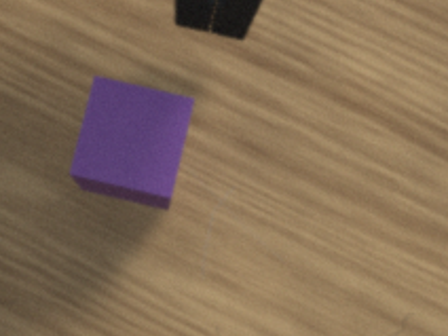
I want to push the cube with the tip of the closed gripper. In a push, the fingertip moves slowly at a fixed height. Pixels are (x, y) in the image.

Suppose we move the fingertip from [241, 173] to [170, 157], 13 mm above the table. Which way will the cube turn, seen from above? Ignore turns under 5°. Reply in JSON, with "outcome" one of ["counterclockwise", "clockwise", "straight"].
{"outcome": "straight"}
